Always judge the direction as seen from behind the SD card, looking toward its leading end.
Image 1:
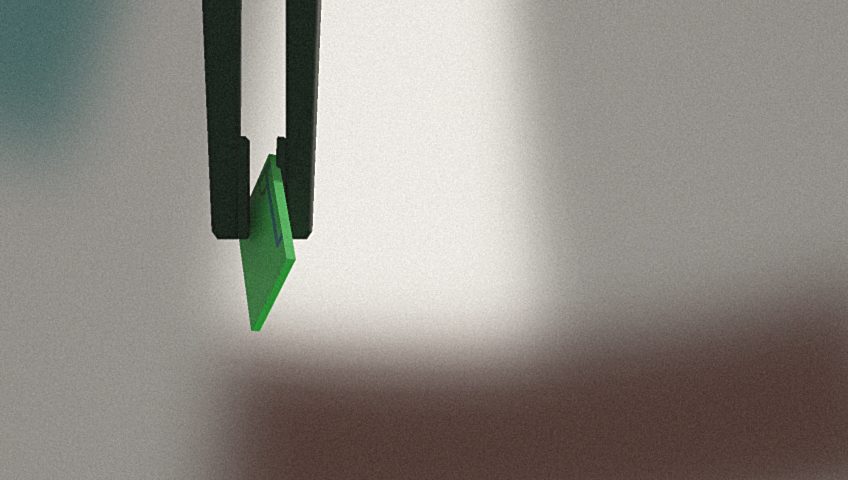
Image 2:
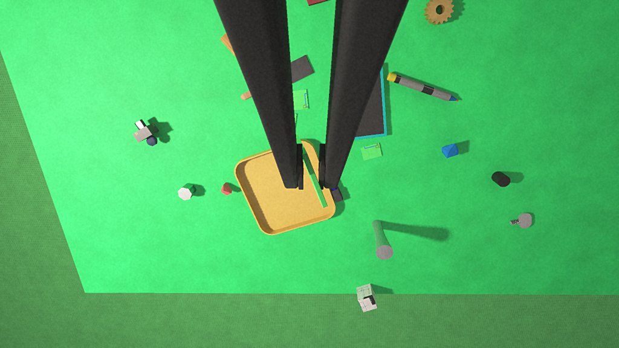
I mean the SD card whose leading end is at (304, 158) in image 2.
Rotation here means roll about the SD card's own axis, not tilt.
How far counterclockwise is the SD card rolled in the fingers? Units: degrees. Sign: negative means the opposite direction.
+20

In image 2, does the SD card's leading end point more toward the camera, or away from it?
away

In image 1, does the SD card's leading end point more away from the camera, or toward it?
toward

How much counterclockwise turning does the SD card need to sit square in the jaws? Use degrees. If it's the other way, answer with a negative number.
-20
